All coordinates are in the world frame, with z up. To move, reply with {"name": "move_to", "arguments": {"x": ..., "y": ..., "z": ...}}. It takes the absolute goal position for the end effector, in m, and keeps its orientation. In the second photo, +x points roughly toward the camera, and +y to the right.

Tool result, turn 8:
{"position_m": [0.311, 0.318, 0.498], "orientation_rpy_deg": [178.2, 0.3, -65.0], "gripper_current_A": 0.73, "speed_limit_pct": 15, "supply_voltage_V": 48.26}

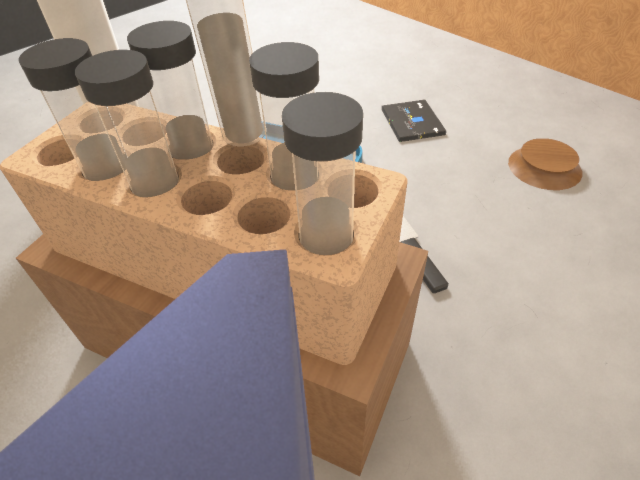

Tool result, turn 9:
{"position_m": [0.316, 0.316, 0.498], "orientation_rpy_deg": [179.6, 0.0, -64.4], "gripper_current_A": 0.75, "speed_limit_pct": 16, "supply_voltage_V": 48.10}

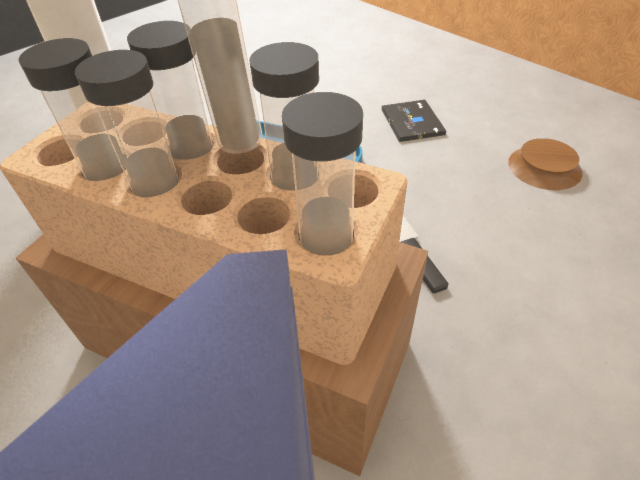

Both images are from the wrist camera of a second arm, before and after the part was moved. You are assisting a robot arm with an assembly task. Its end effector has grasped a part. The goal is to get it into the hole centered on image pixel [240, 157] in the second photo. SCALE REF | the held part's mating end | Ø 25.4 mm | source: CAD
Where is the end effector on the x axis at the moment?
0.316
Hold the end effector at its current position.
{"name": "move_to", "arguments": {"x": 0.316, "y": 0.316, "z": 0.498}}
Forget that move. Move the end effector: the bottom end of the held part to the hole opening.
{"name": "move_to", "arguments": {"x": 0.324, "y": 0.315, "z": 0.493}}
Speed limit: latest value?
16%
